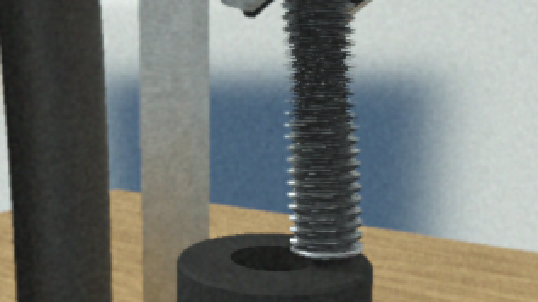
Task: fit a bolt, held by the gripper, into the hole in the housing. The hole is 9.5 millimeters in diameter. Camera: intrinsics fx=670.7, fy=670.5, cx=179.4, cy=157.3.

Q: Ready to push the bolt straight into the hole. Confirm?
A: Not yet. Tilt the bolt's rear end 3° to the right and 3° nearer to the camera, pivoting on its tip. Move the bolt 5.8 mm to the left. Then guide it straight in.
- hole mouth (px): (272, 257)
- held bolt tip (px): (326, 251)
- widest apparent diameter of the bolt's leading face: 71 px
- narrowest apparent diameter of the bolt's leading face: 17 px
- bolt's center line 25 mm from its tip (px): (318, 20)
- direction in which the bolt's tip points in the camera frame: [0.06, 0.99, 0.09]
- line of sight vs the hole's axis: 73°
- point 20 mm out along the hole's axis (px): (275, 77)
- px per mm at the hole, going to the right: 9.0
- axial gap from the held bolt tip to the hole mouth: 1.1 mm
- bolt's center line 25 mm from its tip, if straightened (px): (332, 19)
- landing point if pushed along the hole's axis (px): (326, 260)
